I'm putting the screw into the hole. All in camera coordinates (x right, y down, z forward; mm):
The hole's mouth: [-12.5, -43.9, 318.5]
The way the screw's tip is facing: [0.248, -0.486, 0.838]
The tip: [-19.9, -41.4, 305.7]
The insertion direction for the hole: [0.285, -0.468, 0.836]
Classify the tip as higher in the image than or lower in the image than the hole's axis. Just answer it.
higher

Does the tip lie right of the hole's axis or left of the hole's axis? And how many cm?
left, 0.36 cm

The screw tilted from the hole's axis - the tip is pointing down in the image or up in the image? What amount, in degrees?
up, 0.9°

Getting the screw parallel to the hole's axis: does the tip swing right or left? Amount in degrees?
right, 2.2°
